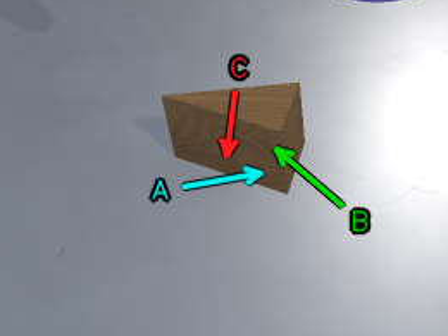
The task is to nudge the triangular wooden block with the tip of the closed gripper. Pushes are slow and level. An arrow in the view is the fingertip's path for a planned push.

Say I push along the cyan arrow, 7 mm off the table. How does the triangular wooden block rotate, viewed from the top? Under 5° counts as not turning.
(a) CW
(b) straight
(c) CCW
c
